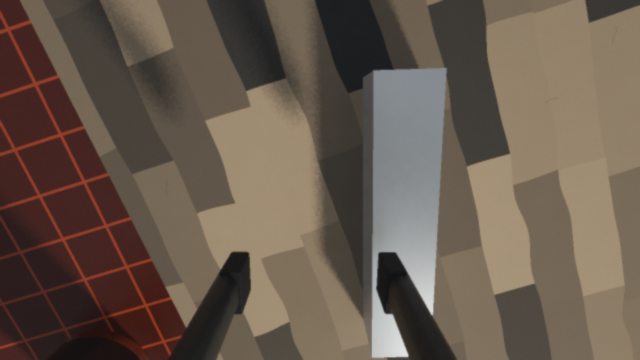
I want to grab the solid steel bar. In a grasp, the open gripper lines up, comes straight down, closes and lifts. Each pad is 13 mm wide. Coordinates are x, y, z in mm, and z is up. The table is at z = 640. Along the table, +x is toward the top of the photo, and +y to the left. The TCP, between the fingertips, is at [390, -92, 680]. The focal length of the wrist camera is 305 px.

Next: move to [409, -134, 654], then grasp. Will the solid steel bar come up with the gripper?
Yes

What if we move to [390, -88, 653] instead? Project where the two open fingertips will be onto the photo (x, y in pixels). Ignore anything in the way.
[255, 240] and [358, 240]

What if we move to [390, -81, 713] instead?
[185, 336] and [362, 335]

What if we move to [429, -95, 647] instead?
[270, 154] and [374, 155]

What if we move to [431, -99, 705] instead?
[252, 179] and [430, 181]

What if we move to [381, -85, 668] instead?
[243, 274] and [355, 274]

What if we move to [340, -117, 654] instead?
[317, 334] and [412, 334]

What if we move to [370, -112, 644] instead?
[308, 269] and [401, 269]
